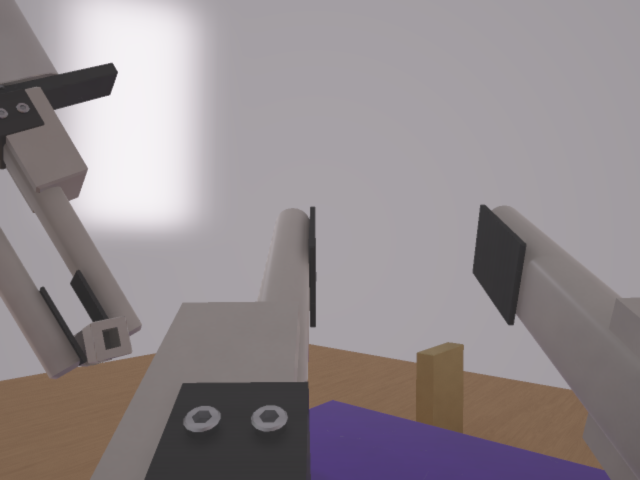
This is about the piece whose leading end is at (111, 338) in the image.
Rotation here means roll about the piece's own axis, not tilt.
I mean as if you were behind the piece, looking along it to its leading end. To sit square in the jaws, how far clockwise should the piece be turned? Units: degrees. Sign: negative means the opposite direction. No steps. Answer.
18
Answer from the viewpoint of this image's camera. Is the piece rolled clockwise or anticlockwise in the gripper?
Clockwise
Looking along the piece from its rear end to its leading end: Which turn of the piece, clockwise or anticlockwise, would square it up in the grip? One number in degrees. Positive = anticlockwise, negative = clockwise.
-18
